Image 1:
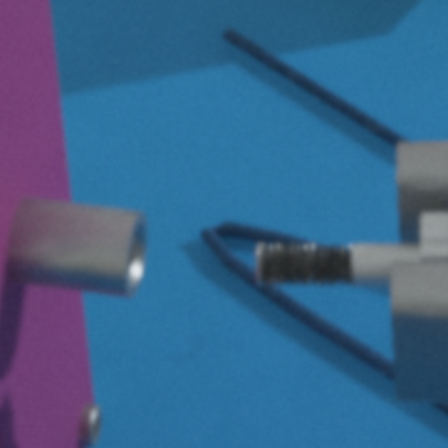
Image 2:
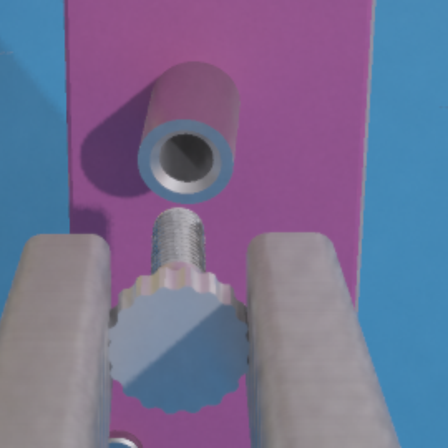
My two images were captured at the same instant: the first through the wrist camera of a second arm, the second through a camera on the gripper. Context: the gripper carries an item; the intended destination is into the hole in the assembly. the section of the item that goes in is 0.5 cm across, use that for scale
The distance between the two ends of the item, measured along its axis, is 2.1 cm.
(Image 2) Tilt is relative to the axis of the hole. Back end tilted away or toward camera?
toward

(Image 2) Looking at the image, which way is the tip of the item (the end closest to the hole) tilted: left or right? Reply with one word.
left

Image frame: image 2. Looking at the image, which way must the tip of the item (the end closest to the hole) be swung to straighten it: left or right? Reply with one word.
right

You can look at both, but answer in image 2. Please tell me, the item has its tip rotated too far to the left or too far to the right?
Too far to the left.
